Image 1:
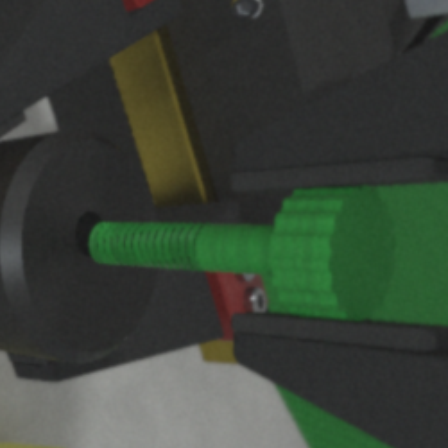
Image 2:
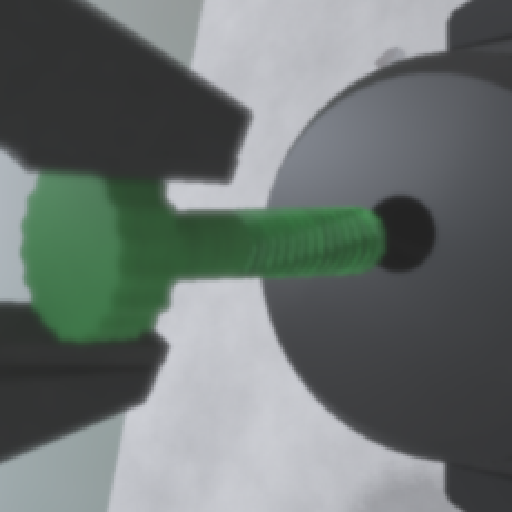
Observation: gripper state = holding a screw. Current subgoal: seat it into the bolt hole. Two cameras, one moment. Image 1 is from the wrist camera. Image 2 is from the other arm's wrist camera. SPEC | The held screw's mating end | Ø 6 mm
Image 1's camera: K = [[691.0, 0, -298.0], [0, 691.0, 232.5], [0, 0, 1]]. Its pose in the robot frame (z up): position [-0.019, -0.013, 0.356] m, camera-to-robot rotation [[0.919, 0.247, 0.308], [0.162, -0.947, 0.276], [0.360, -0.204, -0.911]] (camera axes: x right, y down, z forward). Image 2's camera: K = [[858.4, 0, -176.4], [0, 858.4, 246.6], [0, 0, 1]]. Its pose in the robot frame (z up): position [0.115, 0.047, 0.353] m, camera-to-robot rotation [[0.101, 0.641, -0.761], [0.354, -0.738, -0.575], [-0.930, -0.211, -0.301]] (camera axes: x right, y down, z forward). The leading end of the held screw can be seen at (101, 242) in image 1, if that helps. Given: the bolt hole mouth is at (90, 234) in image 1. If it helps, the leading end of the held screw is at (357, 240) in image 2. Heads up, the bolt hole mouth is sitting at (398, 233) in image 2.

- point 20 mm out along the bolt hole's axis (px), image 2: (205, 230)
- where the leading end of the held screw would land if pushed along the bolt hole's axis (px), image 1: (84, 242)
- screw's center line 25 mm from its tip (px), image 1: (321, 252)
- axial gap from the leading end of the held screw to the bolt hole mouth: 2.5 mm

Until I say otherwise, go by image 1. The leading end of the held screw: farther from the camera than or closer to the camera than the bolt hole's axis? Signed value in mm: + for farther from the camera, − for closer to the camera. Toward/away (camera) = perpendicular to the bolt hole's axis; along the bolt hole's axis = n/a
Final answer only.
-1.3

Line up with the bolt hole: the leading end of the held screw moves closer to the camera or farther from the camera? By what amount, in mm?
farther, 1.3 mm

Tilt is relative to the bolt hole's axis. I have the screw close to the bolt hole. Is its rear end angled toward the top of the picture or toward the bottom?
Bottom

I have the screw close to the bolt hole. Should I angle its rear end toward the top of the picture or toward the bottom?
Top

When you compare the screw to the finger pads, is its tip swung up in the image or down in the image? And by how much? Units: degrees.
up, 2°
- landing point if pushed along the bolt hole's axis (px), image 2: (379, 240)
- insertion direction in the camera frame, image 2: [0.96, 0.01, 0.29]
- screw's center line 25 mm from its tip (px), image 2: (105, 248)
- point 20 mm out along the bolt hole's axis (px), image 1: (248, 231)
